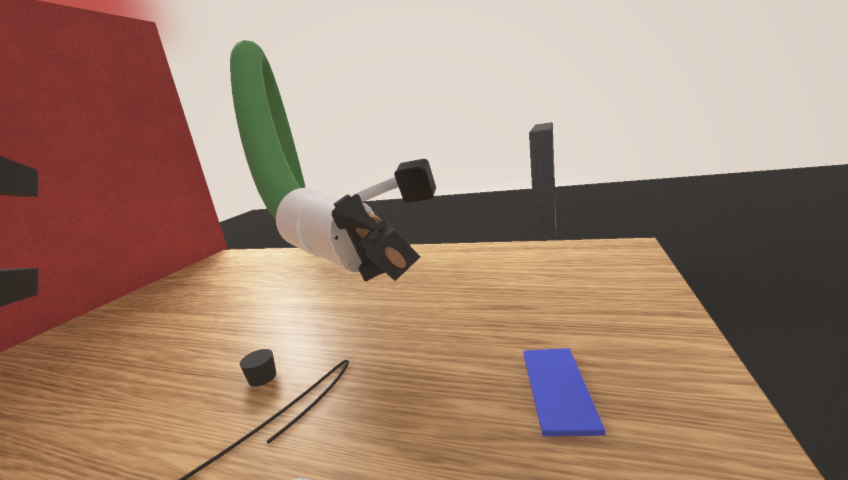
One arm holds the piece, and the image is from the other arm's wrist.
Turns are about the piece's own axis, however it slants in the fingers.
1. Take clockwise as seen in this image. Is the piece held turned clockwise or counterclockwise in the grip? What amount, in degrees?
counterclockwise, 20°
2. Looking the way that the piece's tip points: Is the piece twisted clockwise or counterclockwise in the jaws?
clockwise
